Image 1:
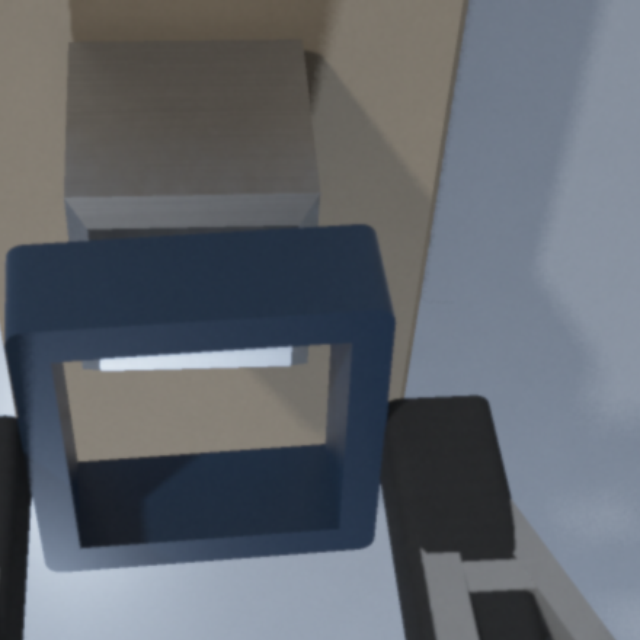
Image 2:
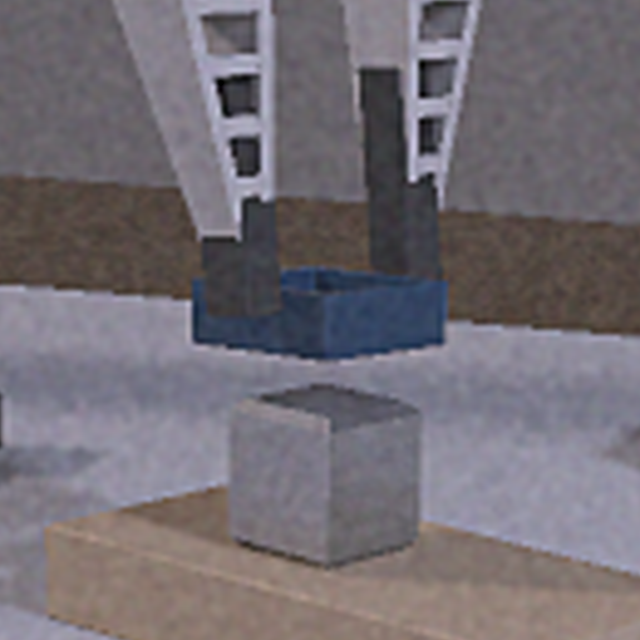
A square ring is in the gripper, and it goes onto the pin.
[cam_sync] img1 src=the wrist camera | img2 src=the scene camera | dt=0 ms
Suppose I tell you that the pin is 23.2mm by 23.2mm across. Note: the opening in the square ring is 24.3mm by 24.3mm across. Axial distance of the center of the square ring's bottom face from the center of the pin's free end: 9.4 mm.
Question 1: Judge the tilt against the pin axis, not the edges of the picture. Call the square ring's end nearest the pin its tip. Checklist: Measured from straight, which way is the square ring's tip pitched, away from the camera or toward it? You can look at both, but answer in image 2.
The tip is pitched 3.9° toward the camera.
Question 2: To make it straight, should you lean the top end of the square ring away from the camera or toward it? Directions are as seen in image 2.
toward
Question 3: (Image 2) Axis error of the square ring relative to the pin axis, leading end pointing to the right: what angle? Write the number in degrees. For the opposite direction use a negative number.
1.0
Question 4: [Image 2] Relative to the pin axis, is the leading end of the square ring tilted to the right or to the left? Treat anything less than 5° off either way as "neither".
neither
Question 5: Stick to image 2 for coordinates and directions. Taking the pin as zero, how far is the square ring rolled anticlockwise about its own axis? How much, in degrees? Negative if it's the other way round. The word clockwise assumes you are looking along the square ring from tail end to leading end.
1.2
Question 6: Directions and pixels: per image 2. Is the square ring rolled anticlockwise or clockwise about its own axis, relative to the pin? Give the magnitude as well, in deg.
anticlockwise, 1.2°
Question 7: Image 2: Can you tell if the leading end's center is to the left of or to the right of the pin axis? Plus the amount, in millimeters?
left, 1.1 mm
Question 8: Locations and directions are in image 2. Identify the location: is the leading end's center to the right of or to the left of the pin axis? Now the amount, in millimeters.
left, 1.1 mm
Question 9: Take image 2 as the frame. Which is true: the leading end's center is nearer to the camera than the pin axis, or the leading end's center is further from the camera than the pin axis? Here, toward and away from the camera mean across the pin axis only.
further
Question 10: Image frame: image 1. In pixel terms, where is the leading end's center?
[198, 364]
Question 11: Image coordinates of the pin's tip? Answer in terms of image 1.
[195, 301]
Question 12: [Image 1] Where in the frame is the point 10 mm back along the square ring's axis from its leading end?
[206, 446]
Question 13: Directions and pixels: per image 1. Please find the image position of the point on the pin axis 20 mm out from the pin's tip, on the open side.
[202, 466]
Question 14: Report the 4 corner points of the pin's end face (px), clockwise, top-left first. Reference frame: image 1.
[87, 229], [299, 225], [290, 365], [100, 370]
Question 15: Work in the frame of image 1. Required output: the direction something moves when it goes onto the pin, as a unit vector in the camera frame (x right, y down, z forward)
[-0.06, -0.81, 0.58]
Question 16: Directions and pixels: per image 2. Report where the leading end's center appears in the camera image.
[320, 344]
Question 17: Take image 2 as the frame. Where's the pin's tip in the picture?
[326, 399]
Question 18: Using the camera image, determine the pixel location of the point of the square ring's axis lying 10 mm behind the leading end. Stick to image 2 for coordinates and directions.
[320, 285]
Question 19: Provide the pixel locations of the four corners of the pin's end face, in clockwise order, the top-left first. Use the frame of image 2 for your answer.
[245, 398], [323, 382], [406, 401], [329, 418]
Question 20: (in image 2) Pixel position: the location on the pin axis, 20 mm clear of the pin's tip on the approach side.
[327, 283]
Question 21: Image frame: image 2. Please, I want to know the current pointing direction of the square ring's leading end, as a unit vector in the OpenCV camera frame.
[-0.04, 0.97, 0.26]
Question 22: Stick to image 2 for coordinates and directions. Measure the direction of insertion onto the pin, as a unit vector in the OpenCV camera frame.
[-0.06, 0.95, 0.32]
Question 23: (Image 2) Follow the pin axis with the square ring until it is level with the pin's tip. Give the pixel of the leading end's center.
[319, 398]
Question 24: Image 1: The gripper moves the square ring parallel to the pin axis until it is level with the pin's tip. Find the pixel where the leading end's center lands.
[194, 290]
